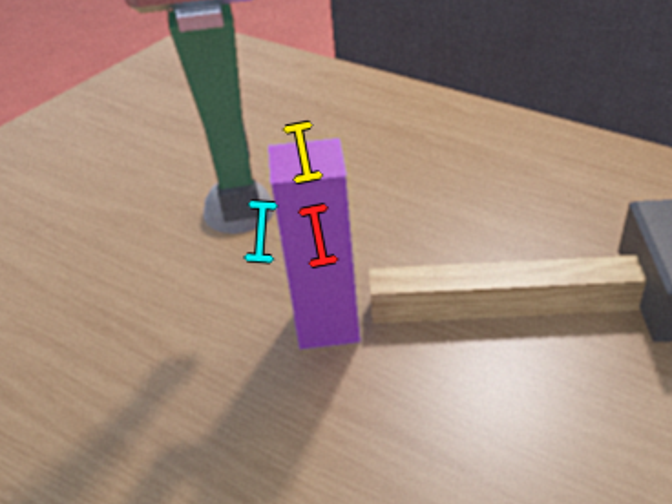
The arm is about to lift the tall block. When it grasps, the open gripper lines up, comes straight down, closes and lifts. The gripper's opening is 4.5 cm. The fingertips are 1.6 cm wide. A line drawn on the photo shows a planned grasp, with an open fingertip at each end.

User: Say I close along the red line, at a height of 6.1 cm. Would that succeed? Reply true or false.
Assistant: true
